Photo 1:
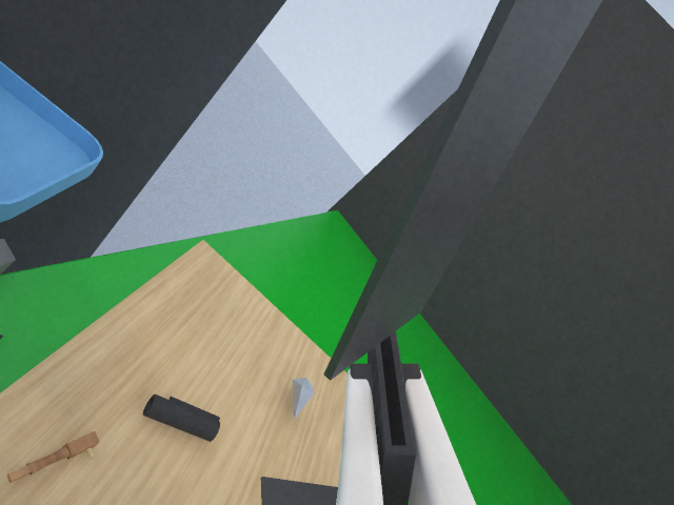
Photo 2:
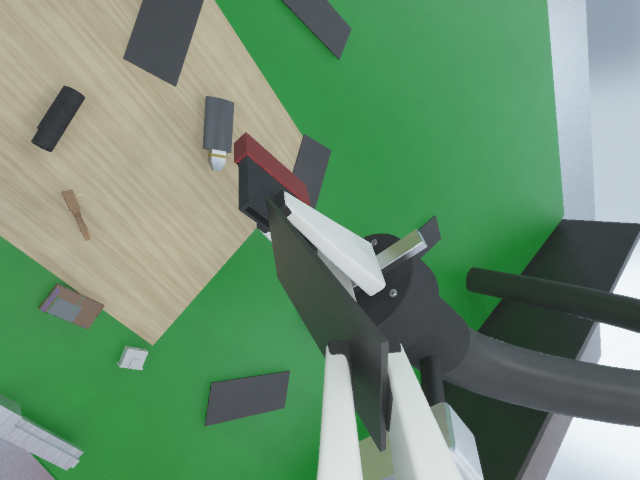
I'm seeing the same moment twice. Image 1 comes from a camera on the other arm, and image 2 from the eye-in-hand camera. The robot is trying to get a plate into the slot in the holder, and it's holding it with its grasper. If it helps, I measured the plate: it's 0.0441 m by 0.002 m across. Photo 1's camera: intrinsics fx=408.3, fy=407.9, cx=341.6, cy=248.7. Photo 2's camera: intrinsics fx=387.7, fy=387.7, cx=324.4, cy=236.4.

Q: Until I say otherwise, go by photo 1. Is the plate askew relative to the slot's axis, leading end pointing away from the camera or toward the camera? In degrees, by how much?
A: 3° toward

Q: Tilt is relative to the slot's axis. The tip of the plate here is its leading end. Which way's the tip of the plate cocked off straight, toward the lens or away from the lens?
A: Toward

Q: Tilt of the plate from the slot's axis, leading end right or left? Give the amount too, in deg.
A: 19° left

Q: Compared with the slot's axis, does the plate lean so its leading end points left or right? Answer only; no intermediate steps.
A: left

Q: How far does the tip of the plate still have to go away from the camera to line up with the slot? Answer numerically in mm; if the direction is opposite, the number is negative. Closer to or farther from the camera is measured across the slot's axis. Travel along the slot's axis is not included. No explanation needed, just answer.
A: -3.4

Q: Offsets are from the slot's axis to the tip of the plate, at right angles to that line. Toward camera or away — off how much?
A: 3.4 mm away from the camera.

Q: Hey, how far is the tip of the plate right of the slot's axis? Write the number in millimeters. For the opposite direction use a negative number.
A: -2.7

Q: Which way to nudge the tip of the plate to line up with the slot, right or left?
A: right

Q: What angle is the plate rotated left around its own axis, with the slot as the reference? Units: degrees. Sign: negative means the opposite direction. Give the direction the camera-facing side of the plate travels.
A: 39

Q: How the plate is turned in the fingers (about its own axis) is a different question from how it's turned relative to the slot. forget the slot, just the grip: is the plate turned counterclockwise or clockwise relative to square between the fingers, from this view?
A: counterclockwise

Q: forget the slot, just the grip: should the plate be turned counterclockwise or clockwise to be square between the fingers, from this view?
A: clockwise

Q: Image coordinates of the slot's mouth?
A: (388, 363)

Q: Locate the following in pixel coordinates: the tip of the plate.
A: (379, 338)

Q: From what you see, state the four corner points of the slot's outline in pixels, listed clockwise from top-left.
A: (376, 307), (386, 307), (406, 445), (391, 445)

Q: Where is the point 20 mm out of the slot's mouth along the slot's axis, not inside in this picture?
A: (393, 303)

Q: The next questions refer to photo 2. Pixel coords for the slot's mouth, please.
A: (281, 233)

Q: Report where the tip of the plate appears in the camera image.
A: (273, 239)

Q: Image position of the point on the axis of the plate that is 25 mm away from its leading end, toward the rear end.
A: (290, 265)

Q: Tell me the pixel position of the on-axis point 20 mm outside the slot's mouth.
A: (285, 262)

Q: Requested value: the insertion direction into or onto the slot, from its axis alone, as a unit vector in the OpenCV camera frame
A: [-0.17, -0.66, 0.73]

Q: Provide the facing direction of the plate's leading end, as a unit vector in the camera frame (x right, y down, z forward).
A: [-0.41, -0.43, 0.80]

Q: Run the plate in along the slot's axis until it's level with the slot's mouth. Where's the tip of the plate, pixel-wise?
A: (272, 232)

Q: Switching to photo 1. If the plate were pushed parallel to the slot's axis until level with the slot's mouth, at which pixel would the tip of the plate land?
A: (378, 352)
